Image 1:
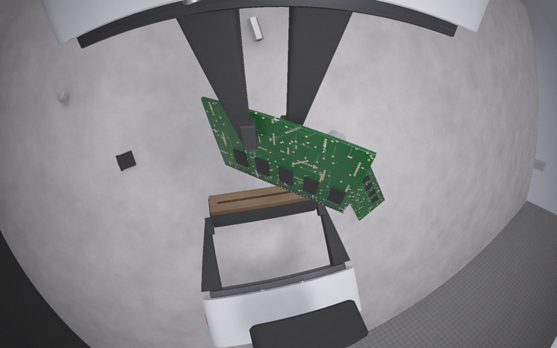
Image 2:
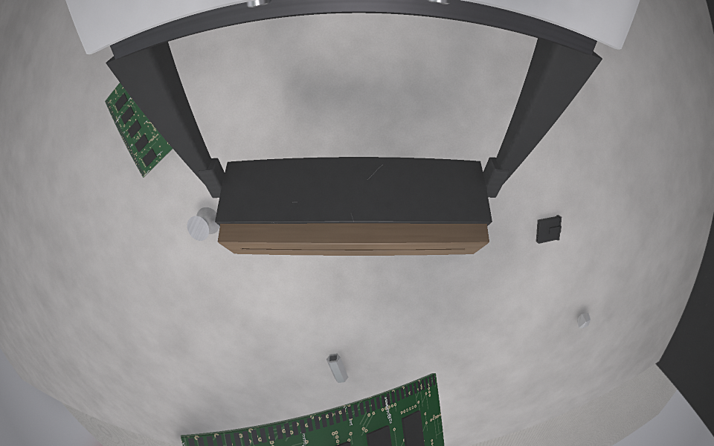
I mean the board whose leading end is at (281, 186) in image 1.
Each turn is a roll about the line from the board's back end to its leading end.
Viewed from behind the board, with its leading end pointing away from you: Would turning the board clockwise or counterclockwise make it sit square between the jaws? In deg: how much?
Counterclockwise, 28°
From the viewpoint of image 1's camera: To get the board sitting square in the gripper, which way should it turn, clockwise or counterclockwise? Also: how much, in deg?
Counterclockwise, 28°
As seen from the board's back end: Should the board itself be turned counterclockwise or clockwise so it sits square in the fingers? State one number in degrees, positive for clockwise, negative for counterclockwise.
-28
